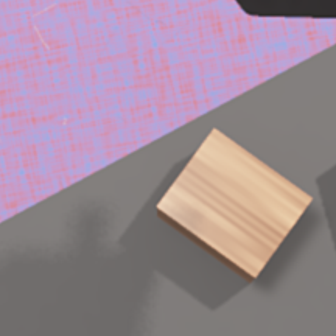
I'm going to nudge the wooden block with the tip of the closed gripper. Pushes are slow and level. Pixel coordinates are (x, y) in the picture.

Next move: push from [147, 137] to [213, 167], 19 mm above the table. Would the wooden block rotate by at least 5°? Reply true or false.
true
